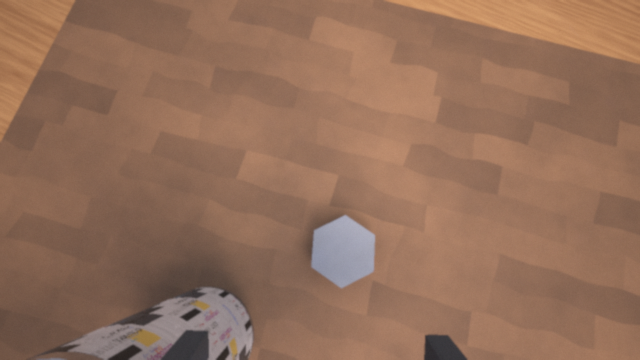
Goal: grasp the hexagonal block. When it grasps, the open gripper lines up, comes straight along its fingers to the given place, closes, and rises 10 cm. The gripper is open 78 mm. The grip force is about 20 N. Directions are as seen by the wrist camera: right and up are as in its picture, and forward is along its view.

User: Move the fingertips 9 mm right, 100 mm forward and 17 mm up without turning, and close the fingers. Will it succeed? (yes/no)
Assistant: yes

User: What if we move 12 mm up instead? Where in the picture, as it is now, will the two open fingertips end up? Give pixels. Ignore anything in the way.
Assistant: (208, 310) and (424, 314)

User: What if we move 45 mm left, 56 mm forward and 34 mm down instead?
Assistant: (166, 346) and (306, 349)
